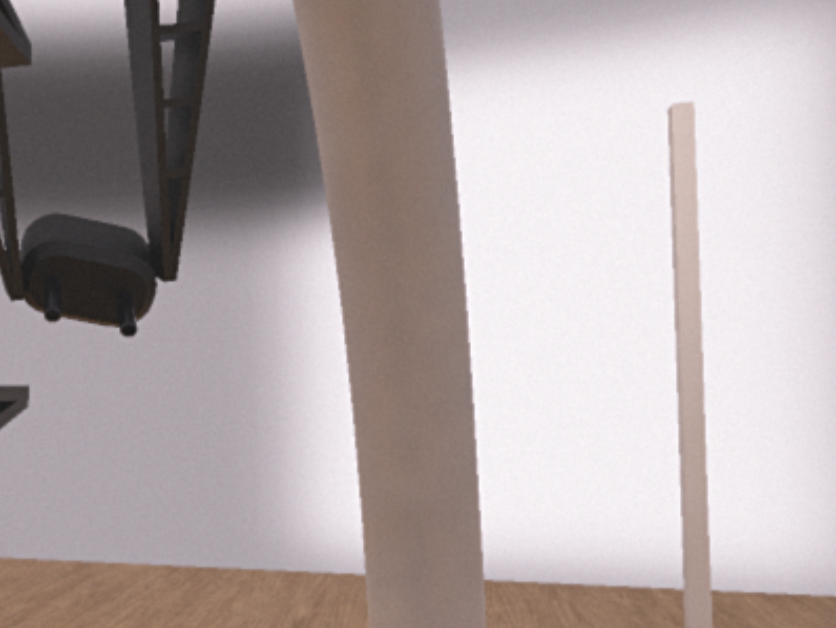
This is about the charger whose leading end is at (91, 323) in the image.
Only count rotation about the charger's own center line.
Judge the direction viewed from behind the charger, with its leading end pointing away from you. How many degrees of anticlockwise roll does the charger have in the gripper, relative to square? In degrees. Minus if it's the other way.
16
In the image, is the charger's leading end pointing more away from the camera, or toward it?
toward
